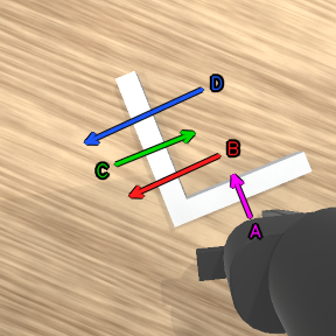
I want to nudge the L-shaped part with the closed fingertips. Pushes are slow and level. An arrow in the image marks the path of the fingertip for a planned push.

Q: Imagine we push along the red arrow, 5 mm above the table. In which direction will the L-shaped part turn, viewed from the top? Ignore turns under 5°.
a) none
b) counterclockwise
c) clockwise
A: a
